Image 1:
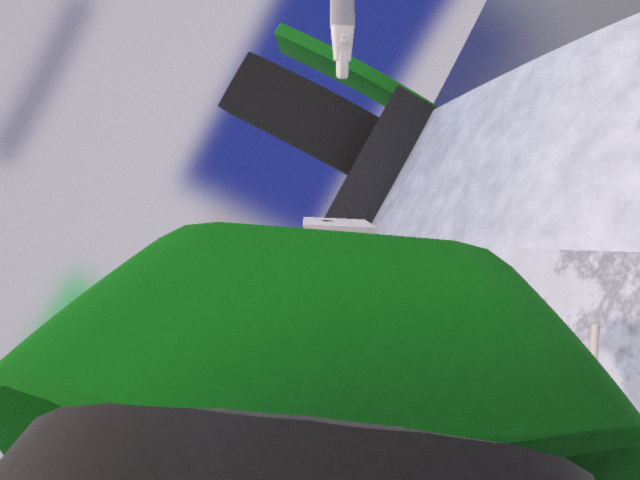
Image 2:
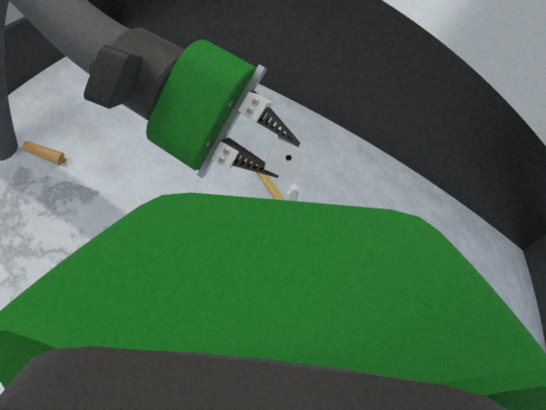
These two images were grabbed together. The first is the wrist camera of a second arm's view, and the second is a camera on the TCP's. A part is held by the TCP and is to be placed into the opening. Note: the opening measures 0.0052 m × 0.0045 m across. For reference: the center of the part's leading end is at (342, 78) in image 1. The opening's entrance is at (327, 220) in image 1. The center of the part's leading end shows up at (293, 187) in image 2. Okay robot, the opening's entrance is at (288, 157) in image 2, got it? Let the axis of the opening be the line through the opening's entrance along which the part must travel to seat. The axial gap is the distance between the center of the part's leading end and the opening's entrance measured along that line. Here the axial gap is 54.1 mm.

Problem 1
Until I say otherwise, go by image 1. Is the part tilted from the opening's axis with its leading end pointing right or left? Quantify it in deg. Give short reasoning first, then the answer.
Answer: Leading end at (342, 78)
30 mm back along its center line: (342, 6)
If it were straight, that would be at (345, 9)
The difference has a component of 2.8 px left
At about 2.58 px/mm, that's 2.8 / 2.58 = 1.1 mm
Its rear end leans asin(1.1 / 30) = 2° that way, so its leading end points right
So: right, 2 degrees
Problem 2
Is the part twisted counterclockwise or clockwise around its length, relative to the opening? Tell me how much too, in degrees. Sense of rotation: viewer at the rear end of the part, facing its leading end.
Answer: Unclear from this view: somewhere between 8 degrees clockwise and 30 degrees counterclockwise. A closer look or another angle would help.
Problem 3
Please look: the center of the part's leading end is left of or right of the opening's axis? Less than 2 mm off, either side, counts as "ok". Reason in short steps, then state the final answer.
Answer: Leading end at (342, 78), opening at (327, 220)
Gap along the axis ≈ 54.1 mm
Pushed straight in, it lands at (335, 220)
Its miss has a component of 7.3 px right
Scale that way ≈ 2.7 px/mm
Offset = 7.3 / 2.7 = 2.7 mm
So: right
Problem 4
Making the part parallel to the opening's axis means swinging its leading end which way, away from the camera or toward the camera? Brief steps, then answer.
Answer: If it were straight, the part would be seen about 107° from end-on
It's seen about 100° from end-on
Its rear end leans 107 - 100 = 7° toward the camera, so its leading end points away from the camera
So: toward
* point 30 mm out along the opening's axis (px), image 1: (331, 139)
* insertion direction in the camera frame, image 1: [-0.05, 0.99, 0.16]
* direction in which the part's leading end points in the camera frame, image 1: [-0.01, 0.96, 0.28]
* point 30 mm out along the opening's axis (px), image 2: (290, 169)
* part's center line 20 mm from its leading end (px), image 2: (292, 197)
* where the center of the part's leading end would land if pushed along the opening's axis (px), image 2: (289, 162)
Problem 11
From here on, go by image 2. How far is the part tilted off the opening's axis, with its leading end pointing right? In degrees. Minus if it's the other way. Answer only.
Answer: 4
